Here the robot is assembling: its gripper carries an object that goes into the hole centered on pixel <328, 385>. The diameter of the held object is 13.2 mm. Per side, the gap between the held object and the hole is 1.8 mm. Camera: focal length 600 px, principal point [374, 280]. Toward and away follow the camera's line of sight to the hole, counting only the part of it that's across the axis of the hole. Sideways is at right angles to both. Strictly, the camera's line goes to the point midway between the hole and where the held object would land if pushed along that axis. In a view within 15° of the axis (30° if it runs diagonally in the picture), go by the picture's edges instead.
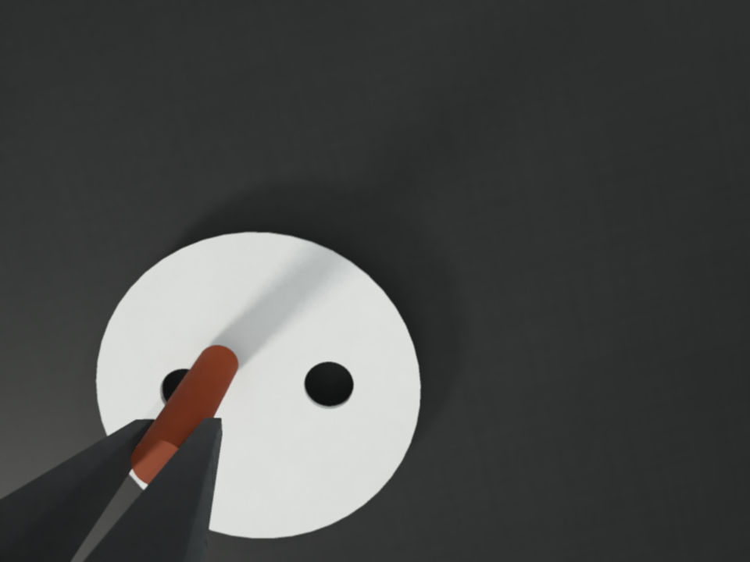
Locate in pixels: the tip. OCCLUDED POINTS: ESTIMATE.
[218, 363]
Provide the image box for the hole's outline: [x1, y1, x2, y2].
[303, 361, 354, 409]
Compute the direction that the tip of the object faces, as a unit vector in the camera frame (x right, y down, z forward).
[0.00, -0.30, 0.96]
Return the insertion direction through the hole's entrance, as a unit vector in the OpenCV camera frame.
[-0.02, -0.19, 0.98]
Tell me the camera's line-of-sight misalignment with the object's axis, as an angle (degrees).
29 deg
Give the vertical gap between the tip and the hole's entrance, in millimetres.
2.1 mm
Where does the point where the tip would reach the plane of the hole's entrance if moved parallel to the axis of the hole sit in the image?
[219, 361]
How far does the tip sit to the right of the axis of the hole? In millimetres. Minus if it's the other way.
-36.1
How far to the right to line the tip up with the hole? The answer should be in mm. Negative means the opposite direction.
36.1
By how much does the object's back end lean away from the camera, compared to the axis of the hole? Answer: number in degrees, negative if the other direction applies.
6
